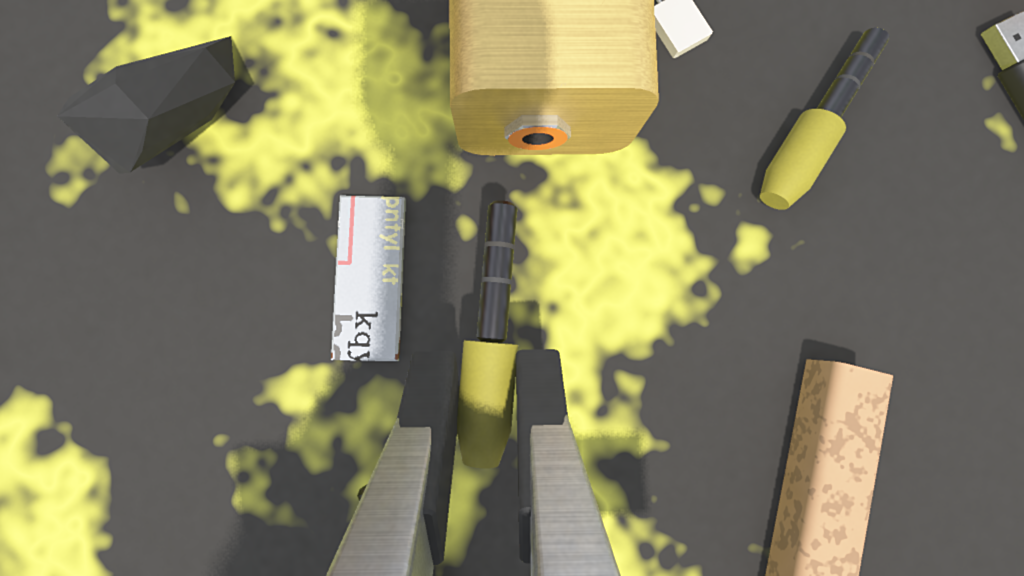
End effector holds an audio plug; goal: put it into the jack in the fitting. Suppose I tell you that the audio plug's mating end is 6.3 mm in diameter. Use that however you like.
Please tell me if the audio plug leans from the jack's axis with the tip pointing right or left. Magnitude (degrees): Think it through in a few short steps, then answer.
Tip at x=503, y=203
50 mm back along its center line: x=482, y=439
If it were straight, that would be at x=507, y=440
The difference has a component of 24.2 px left
At about 4.84 px/mm, that's 24.2 / 4.84 = 5.0 mm
Its tail end leans asin(5.0 / 50) = 6° that way, so its tip points right
Answer: Right, 6°

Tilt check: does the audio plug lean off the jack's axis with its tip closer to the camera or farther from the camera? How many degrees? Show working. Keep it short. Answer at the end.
If it were straight, the audio plug would be seen about 75° from end-on
It's seen about 75° from end-on
Its tail end leans 75 - 75 = 0°
Answer: 0°

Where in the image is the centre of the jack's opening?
x=537, y=139

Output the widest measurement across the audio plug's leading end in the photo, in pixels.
20 px

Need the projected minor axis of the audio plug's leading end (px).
5 px

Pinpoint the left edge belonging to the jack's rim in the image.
x=521, y=139

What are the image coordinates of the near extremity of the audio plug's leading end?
x=502, y=200

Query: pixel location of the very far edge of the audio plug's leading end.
x=503, y=205

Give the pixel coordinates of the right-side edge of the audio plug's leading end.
x=513, y=204

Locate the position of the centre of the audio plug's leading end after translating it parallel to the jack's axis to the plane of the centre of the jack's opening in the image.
x=502, y=139

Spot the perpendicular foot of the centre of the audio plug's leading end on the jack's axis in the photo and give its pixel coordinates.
x=539, y=202
